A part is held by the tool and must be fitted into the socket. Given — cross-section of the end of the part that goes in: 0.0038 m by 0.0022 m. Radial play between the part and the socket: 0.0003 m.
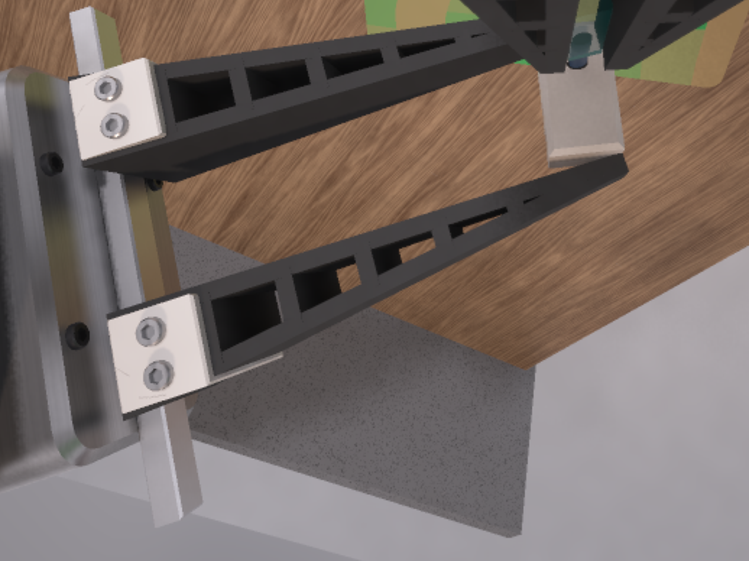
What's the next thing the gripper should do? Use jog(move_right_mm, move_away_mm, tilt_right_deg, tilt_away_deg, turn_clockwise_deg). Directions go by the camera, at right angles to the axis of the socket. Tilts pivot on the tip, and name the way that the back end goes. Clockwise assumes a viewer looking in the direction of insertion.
jog(-0.1, -0.1, 0, 0, 8)

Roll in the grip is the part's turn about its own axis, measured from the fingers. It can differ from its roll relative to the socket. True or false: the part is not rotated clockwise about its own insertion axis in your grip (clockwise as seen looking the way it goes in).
True

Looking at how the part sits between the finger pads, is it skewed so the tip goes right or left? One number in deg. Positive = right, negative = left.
0

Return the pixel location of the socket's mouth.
[577, 63]

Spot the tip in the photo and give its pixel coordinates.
[578, 62]

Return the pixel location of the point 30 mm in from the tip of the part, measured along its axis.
[586, 14]

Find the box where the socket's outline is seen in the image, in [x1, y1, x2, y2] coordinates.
[566, 56, 588, 69]

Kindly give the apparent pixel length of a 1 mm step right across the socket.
4.9

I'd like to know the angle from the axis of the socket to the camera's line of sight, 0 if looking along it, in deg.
15 degrees

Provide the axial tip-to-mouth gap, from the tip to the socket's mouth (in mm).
0.2 mm

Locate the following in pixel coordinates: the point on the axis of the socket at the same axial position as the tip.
[577, 62]

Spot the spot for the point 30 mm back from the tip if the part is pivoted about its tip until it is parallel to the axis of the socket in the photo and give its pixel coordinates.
[586, 13]

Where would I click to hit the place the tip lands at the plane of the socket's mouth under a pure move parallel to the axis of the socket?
[577, 62]
